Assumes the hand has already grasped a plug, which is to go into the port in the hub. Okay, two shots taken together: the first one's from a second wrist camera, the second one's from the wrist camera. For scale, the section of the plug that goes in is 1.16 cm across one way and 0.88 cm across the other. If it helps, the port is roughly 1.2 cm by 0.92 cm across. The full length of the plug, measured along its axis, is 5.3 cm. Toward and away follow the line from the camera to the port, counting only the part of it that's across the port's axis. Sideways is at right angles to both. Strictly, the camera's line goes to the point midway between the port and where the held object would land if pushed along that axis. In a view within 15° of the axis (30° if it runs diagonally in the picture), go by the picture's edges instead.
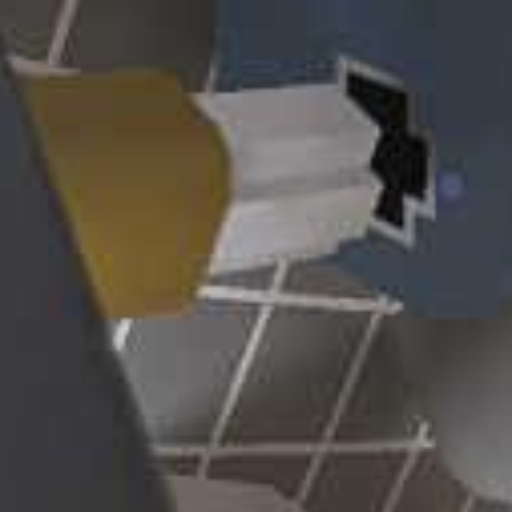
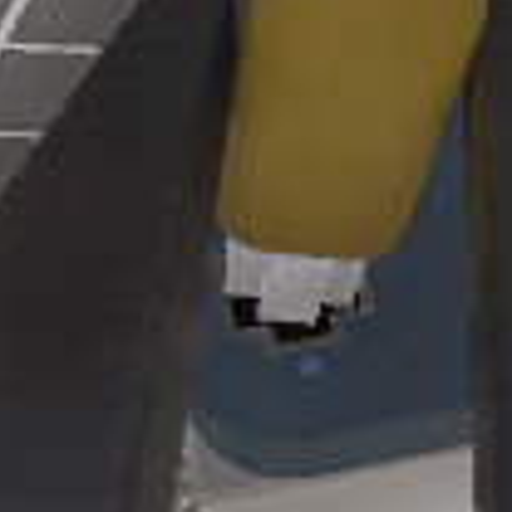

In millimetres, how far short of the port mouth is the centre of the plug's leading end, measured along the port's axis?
4.3 mm

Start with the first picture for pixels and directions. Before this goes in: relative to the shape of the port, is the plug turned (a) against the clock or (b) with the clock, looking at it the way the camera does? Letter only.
b

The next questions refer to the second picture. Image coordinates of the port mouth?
x=291, y=284

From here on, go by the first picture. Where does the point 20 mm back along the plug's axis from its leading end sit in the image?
x=111, y=196

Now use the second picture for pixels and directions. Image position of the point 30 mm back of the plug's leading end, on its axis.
x=337, y=90

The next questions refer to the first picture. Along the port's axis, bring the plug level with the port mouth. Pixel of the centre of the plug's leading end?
x=376, y=151

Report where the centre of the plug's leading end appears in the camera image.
x=336, y=168

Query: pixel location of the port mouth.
x=376, y=150

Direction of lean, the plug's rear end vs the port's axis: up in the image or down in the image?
Up

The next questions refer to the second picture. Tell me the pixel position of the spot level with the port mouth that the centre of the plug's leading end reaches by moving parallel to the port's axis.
x=290, y=284

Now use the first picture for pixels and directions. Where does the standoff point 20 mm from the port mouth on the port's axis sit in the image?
x=173, y=234

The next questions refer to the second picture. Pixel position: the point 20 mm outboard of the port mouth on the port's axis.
x=282, y=205

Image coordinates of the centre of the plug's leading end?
x=288, y=269
